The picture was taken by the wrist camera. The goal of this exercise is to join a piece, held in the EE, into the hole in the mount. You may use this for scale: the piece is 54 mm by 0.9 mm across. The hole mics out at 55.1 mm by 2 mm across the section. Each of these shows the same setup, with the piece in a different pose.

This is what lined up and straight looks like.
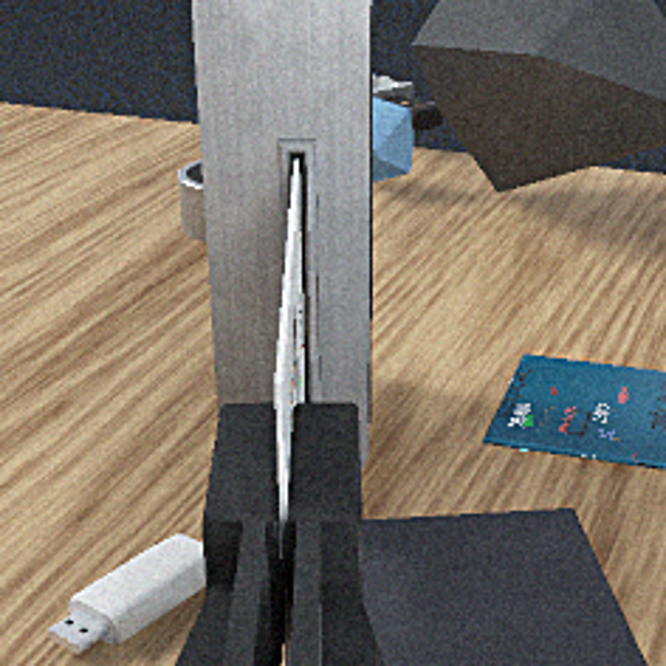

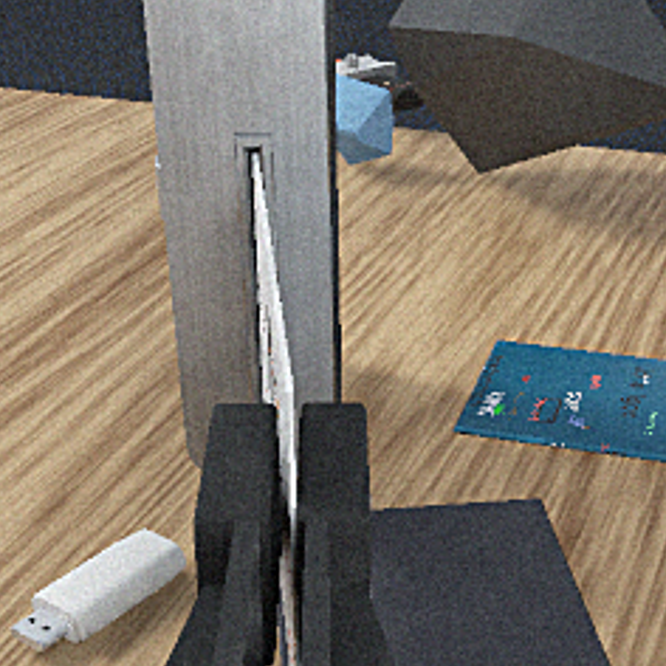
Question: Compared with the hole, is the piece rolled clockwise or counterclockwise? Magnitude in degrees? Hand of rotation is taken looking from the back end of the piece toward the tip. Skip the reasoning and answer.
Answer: 0.7° clockwise
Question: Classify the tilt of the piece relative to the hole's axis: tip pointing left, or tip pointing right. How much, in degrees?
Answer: 5.5° left
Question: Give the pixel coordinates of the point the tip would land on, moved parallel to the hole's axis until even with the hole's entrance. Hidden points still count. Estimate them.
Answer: (261, 297)

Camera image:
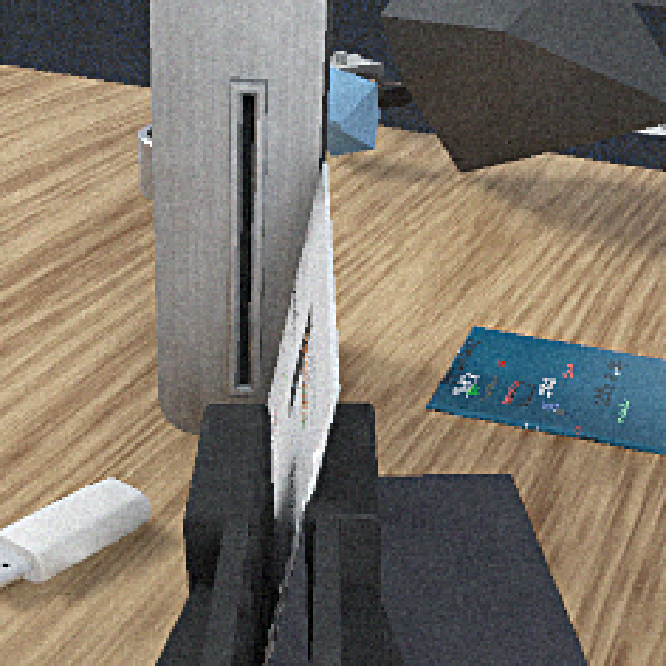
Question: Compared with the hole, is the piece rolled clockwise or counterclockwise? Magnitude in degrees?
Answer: 10.1° clockwise
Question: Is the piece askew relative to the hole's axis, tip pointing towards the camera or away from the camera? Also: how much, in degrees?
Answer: 0.0°
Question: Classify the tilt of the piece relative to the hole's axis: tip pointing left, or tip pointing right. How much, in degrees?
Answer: 1.1° left
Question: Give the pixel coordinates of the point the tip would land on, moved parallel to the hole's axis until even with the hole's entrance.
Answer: (293, 298)

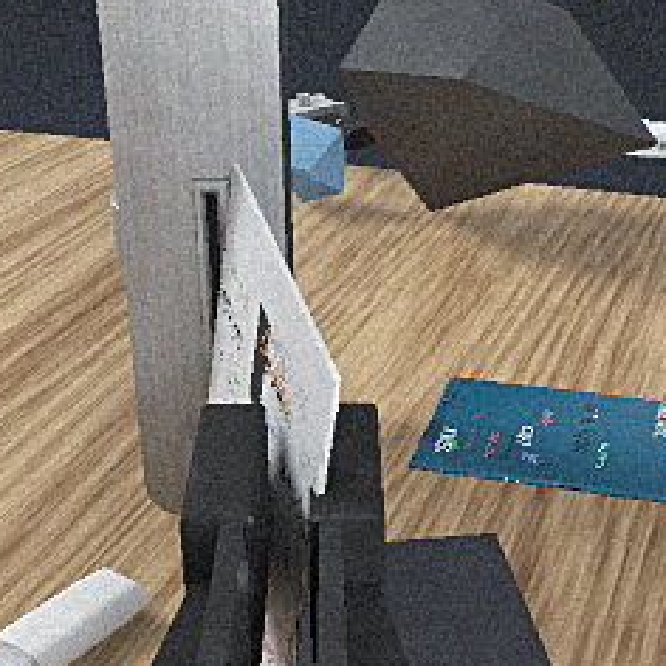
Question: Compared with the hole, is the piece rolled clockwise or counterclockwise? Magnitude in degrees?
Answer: 8.9° clockwise
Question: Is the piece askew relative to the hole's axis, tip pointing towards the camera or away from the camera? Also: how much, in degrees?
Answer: 1.5° away
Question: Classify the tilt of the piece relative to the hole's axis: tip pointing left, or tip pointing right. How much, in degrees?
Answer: 9.4° left
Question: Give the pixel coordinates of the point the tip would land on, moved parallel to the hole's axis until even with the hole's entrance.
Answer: (220, 307)

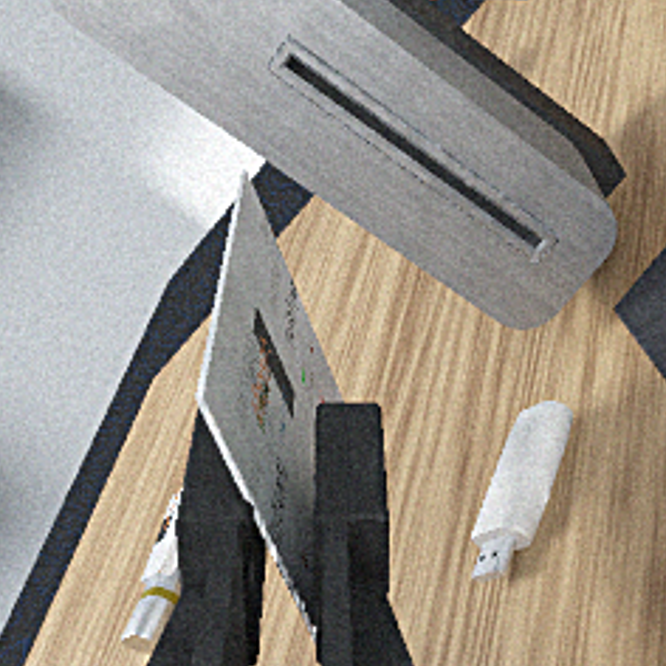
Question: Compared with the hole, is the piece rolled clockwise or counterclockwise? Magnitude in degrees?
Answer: 33.5° clockwise
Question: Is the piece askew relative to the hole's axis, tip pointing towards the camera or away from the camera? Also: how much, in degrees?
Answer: 0.0°
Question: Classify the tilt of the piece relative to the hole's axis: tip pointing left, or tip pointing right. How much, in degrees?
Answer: 0.0°
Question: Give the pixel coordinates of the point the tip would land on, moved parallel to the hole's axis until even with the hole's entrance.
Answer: (301, 299)

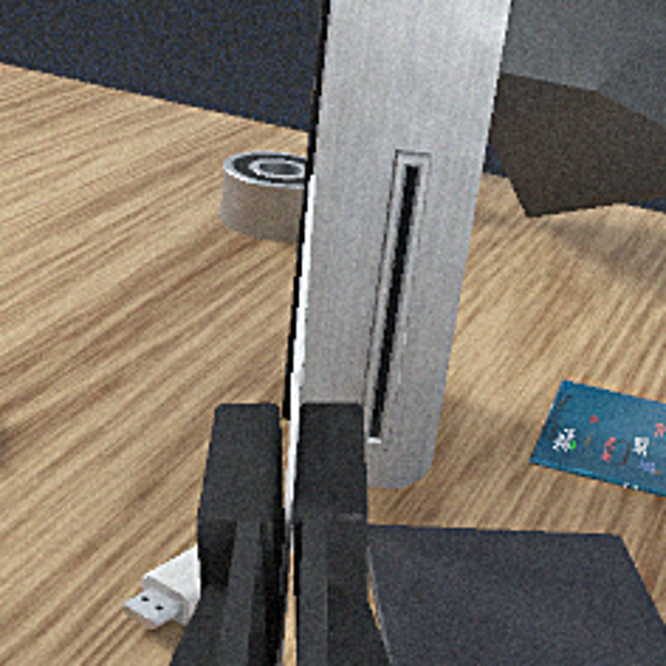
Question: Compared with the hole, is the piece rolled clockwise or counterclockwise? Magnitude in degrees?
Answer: 2.3° counterclockwise
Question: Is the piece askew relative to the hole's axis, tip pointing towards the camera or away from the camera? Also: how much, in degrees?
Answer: 2.8° away
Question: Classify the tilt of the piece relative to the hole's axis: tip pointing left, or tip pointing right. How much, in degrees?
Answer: 0.4° right
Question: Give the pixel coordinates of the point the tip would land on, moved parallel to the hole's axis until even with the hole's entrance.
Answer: (304, 308)

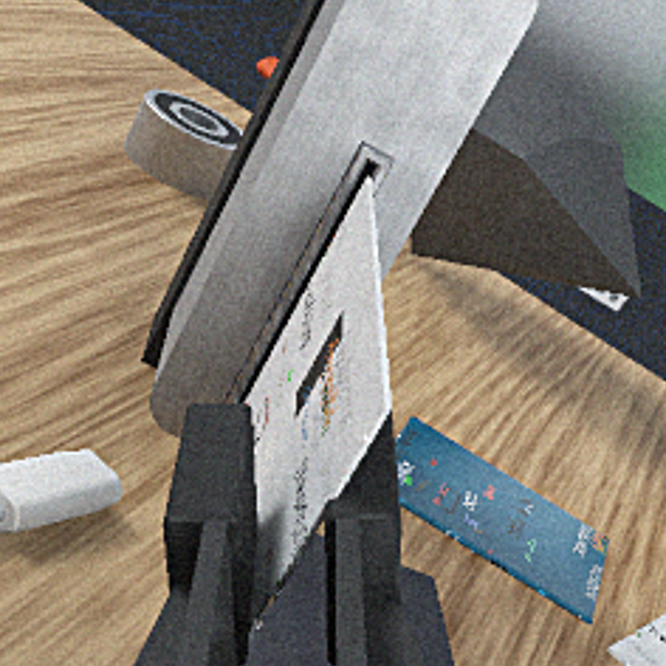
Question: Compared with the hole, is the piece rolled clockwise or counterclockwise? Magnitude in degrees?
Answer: 0.0°
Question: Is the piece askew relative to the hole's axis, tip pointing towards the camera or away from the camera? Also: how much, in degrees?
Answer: 0.1° away
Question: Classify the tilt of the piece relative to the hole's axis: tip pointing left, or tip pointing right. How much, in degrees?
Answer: 0.1° left
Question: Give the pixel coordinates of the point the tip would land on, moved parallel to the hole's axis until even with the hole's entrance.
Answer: (299, 295)

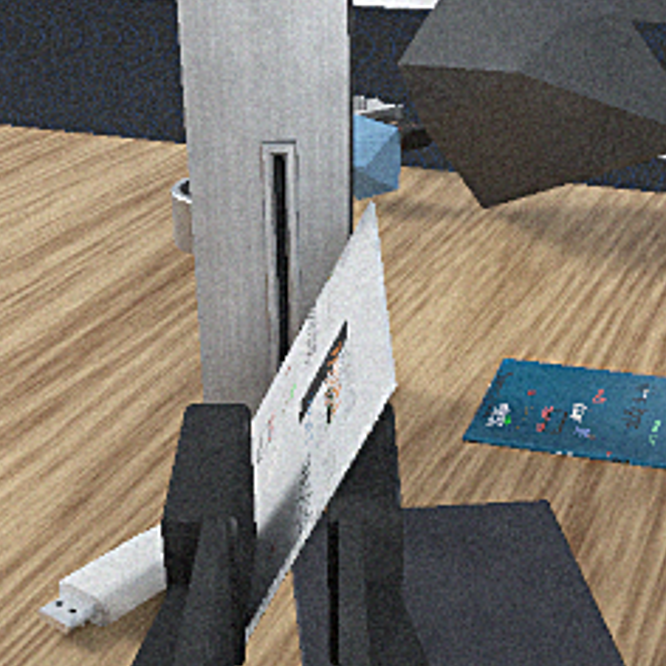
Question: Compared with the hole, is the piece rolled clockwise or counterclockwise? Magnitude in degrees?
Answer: 28.0° clockwise
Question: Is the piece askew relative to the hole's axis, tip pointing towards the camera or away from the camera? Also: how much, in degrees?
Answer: 3.3° away
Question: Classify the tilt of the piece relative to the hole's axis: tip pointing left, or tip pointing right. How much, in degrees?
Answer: 0.3° right
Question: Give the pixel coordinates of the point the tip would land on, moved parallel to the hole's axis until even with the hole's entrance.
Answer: (304, 310)
